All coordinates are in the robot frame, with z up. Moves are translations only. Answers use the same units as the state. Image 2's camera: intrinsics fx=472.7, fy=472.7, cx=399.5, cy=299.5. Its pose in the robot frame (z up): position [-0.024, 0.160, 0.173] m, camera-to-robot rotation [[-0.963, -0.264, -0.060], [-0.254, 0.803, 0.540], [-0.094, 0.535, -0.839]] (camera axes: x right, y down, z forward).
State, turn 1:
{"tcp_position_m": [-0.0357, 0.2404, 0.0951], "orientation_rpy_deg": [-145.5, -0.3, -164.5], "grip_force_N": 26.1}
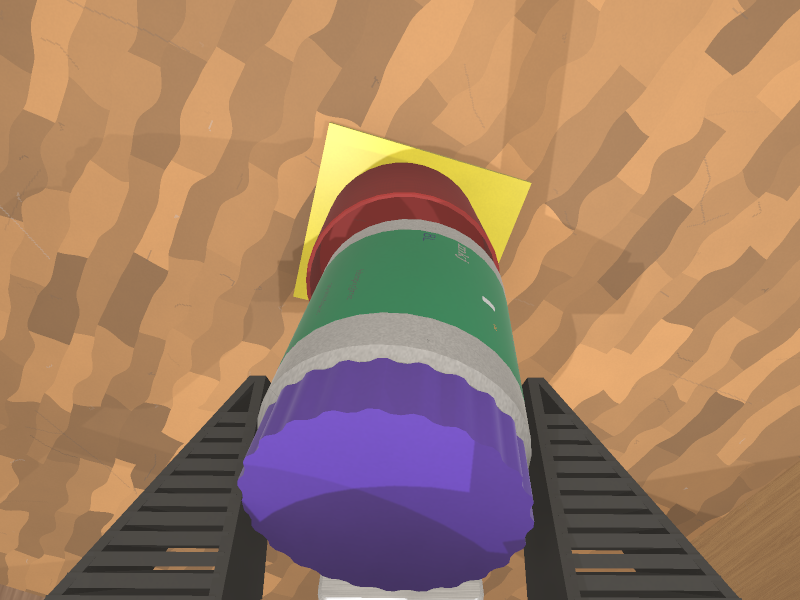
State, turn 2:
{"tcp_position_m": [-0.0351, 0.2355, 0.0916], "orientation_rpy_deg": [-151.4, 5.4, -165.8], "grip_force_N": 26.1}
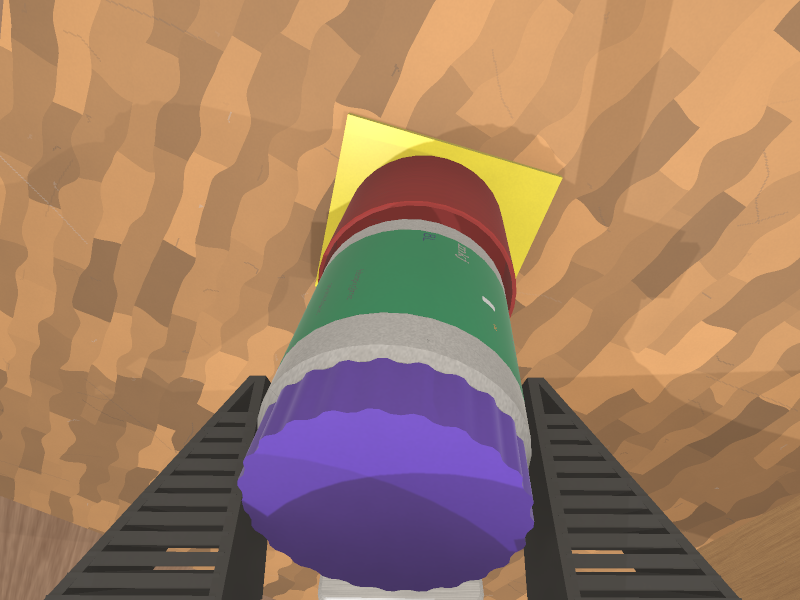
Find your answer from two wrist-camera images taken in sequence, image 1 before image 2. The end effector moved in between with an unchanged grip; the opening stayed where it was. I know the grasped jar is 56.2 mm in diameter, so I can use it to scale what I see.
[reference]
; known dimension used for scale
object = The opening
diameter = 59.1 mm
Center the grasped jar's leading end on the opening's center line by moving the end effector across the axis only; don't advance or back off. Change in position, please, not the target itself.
[-0.0006, -0.0012, 0.0000]
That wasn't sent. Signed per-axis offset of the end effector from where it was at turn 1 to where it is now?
[0.0006, -0.0049, -0.0035]
